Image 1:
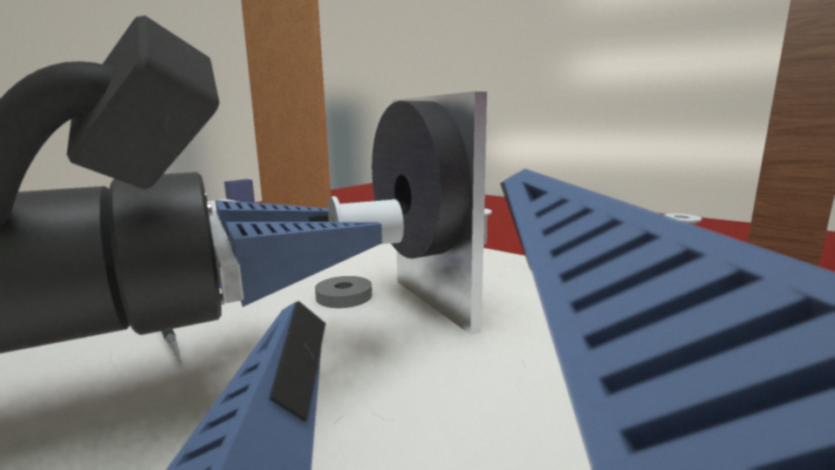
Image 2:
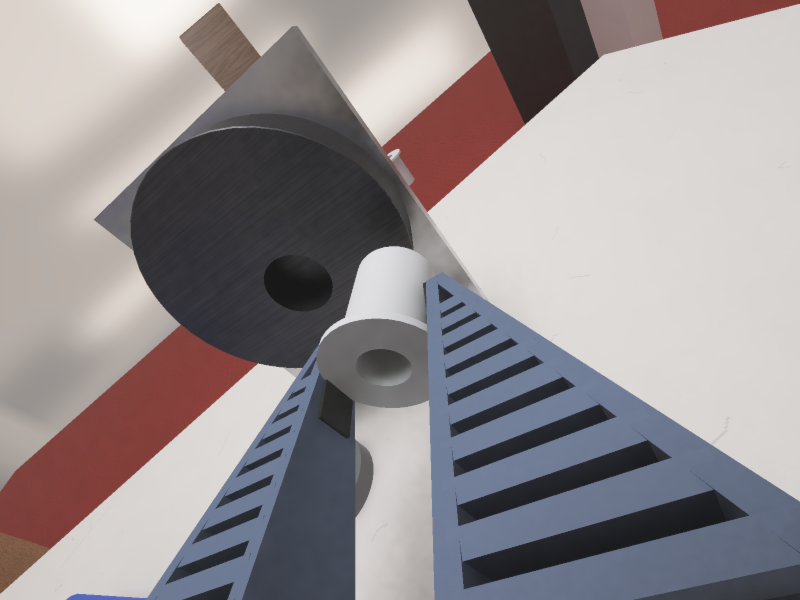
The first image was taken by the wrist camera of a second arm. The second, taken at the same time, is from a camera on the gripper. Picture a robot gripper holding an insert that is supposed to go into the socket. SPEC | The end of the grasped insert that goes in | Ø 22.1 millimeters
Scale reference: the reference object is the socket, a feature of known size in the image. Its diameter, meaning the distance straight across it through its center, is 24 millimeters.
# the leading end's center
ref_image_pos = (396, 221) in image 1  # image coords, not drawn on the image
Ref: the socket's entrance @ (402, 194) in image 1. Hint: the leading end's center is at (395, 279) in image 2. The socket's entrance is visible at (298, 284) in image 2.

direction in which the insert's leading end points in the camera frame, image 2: [0.07, -0.64, 0.76]
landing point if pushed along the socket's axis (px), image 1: (433, 216)
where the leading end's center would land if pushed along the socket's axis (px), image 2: (395, 243)
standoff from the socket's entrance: 21.7 mm
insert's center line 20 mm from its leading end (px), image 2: (389, 329)
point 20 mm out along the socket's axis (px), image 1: (371, 197)

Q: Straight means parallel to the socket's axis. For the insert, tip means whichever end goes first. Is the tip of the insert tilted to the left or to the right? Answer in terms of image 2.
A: The tip is tilted to the right.

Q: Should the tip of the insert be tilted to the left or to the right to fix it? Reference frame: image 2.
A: The tip should be tilted to the left.

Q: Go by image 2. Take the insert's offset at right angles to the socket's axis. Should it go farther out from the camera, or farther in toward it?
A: Farther out from the camera, 23.4 mm.

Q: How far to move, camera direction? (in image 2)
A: 23.4 mm away from the camera.

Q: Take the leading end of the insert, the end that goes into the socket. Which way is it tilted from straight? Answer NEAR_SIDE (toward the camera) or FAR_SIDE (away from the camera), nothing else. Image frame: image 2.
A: NEAR_SIDE

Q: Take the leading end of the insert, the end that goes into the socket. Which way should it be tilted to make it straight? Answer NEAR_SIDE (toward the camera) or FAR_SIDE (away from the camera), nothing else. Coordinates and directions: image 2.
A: FAR_SIDE
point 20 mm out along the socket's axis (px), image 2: (286, 320)
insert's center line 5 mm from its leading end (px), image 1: (387, 222)

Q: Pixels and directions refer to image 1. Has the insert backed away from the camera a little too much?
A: No
